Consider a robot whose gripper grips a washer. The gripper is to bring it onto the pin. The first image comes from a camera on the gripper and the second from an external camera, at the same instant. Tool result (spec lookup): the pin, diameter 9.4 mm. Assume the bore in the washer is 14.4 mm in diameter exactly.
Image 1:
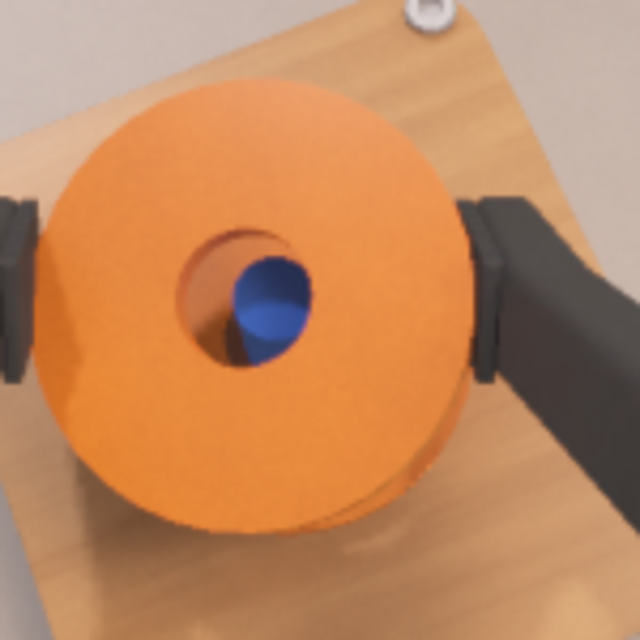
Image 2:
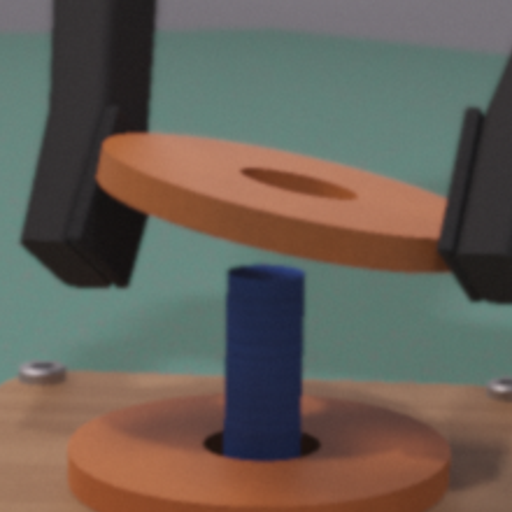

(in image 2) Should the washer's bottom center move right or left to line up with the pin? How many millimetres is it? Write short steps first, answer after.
Bottom at (291, 217), pin at (266, 272)
Gap along the axis ≈ 6.6 mm
Pushed straight on, it lands at (290, 271)
Its miss has a component of 24.0 px right
Scale that way ≈ 8.37 px/mm
Offset = 24.0 / 8.37 = 2.9 mm
Final answer: 2.9 mm left

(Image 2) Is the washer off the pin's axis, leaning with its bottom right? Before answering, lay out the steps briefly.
Bottom at (291, 217)
10 mm back along its center line: (309, 136)
If it were straight, that would be at (293, 134)
The difference has a component of 15.3 px right
At about 8.48 px/mm, that's 15.3 / 8.48 = 1.8 mm
Its top leans asin(1.8 / 10) = 10° that way, so its bottom points left
Final answer: No

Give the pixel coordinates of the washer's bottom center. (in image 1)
(252, 303)

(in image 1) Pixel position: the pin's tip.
(275, 297)

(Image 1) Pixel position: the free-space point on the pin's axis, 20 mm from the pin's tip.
(266, 249)

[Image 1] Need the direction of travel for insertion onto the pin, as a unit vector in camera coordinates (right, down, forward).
[0.08, 0.31, 0.95]

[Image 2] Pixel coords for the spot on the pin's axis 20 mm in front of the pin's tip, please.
(270, 105)

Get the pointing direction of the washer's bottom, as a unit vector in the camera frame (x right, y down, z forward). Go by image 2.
[-0.24, 0.95, 0.20]

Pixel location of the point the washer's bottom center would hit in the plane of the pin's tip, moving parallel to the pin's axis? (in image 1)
(255, 317)

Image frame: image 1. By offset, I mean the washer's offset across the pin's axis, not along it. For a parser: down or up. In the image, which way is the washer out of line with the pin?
down

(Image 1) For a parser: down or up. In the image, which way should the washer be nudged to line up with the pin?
up
